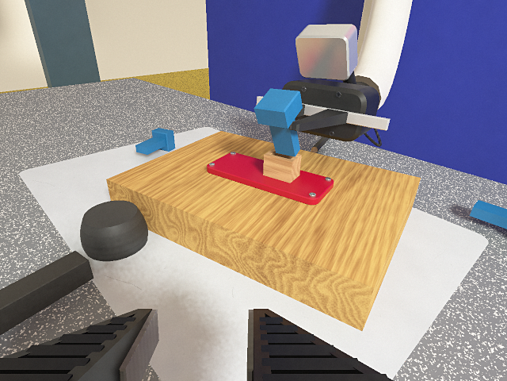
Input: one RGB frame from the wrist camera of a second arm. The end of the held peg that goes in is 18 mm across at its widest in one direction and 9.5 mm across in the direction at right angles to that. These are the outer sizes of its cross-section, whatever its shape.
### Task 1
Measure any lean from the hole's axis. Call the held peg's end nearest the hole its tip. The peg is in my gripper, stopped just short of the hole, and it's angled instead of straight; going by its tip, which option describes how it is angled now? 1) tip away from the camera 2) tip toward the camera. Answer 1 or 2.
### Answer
1
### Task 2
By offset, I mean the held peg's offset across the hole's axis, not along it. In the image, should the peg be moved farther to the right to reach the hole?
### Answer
No
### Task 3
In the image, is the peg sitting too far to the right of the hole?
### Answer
Yes
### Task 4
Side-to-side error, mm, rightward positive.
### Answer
4.1 mm
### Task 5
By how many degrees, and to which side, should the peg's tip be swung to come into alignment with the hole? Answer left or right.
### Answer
13 degrees, left
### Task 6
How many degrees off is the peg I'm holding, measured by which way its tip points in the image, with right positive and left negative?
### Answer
13°
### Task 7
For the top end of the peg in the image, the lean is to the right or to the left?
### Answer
left
